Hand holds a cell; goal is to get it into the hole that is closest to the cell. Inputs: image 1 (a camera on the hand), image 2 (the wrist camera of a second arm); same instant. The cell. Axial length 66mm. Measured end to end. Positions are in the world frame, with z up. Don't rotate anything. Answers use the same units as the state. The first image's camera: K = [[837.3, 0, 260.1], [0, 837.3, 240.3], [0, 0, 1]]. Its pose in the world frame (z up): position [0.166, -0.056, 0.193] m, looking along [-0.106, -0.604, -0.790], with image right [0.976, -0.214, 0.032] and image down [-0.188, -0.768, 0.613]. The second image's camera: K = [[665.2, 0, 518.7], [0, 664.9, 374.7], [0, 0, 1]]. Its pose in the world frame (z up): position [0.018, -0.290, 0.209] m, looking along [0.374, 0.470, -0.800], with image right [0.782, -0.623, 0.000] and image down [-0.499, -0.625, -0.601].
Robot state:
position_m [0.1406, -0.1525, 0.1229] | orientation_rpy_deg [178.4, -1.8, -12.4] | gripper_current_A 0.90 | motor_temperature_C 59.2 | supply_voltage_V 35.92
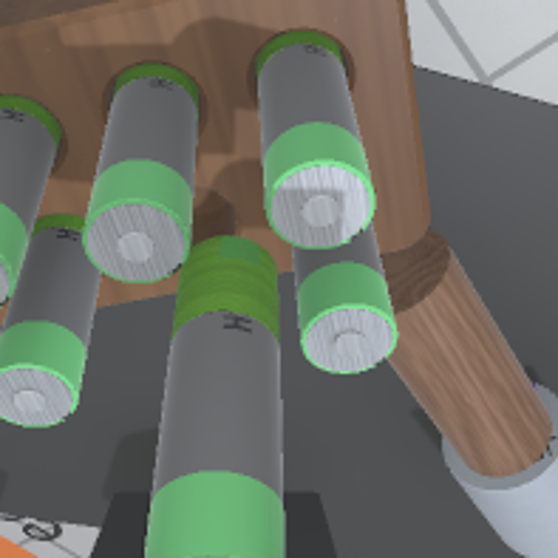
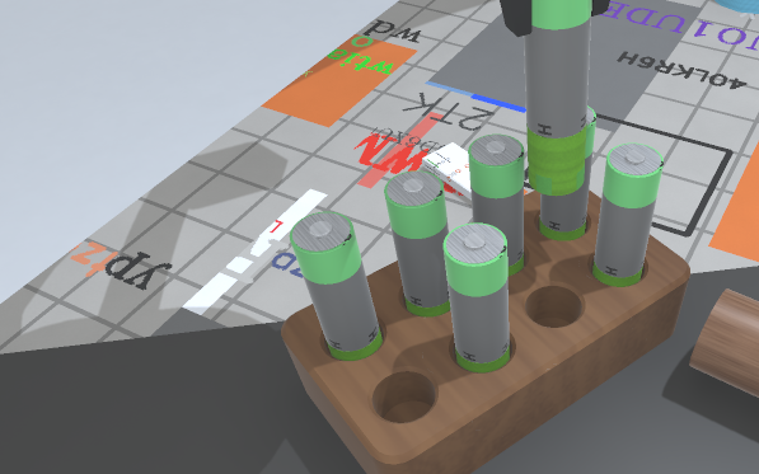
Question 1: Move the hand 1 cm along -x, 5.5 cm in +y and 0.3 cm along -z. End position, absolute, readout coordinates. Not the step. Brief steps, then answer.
Now at [0.1406, -0.1525, 0.1229]
Move by [-0.0100, 0.0550, -0.0030]
x: 0.1406 - 0.0100 = 0.1306
y: -0.1525 + 0.0550 = -0.0975
z: 0.1229 - 0.0030 = 0.1199
=> [0.1306, -0.0975, 0.1199]
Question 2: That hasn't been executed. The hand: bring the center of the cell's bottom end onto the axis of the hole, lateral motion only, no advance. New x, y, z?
[0.1285, -0.1678, 0.1229]
